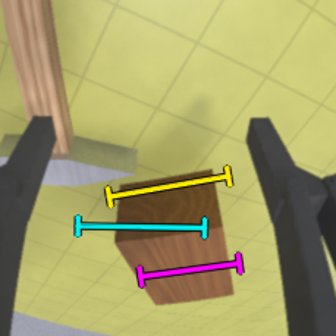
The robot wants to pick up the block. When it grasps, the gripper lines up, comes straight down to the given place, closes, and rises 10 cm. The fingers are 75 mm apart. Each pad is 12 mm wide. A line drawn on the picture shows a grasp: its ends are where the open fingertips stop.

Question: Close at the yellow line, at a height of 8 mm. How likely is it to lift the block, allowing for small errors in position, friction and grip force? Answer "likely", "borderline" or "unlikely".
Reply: likely
